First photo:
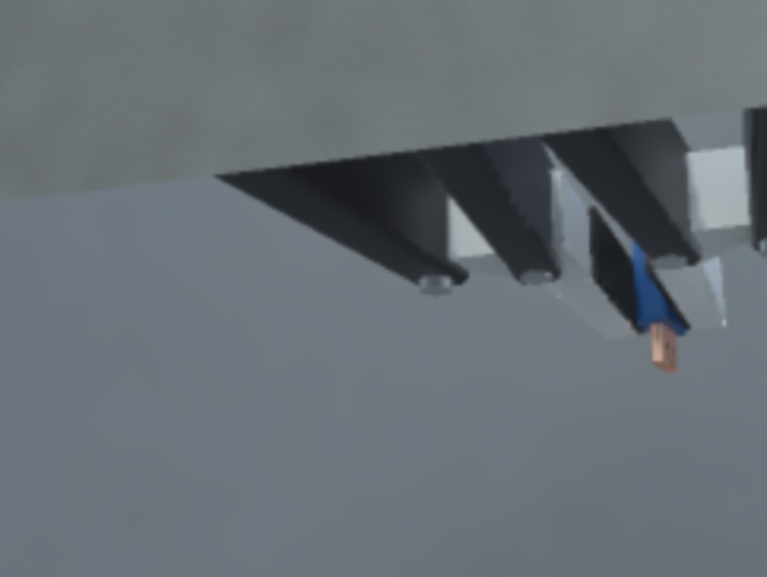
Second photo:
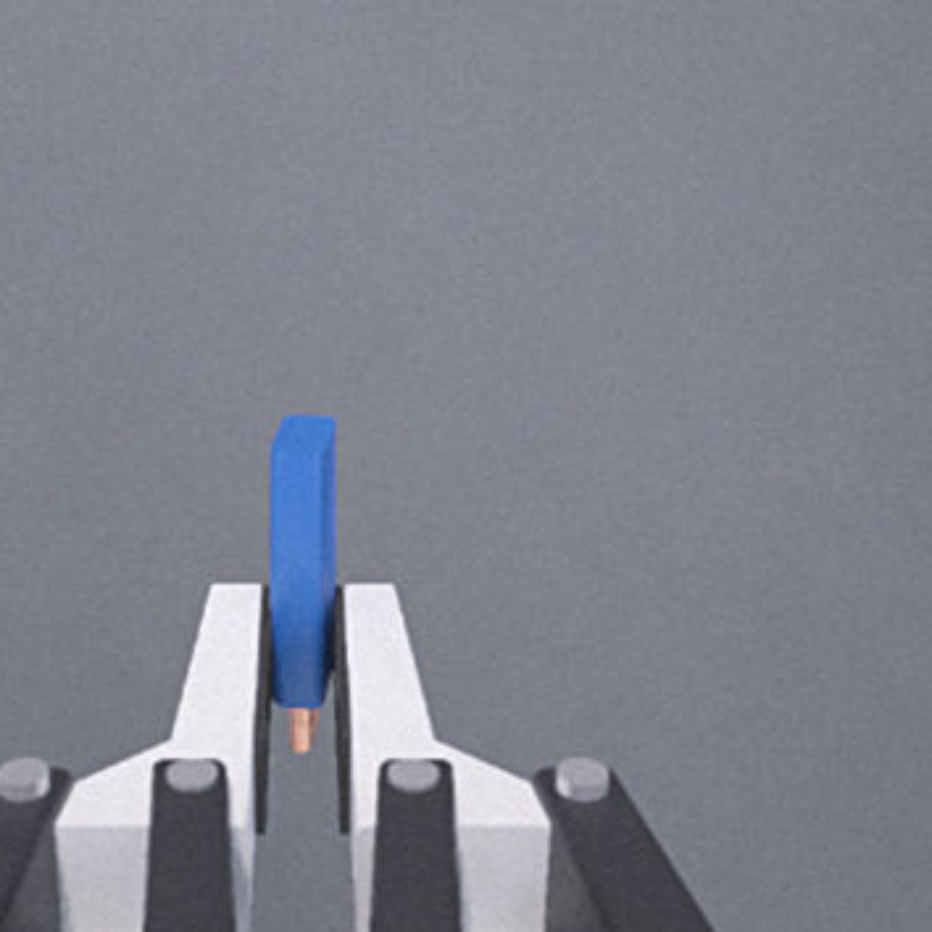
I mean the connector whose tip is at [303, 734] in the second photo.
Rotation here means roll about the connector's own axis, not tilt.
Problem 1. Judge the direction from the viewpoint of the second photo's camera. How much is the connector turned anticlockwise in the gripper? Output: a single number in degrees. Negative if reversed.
-7.9
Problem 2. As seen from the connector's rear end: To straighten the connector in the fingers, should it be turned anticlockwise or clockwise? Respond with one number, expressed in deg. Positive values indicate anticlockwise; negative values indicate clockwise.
7.9
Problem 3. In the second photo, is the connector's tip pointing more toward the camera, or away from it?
away
